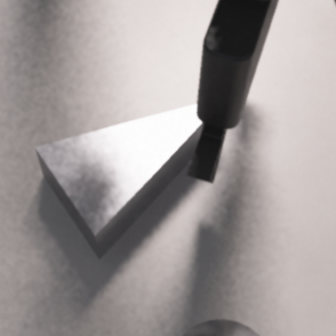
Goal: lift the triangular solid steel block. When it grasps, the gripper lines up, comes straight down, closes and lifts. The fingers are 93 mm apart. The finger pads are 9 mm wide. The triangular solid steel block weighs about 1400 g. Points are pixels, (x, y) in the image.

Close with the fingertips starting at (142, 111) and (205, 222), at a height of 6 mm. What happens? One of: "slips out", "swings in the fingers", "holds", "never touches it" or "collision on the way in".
swings in the fingers
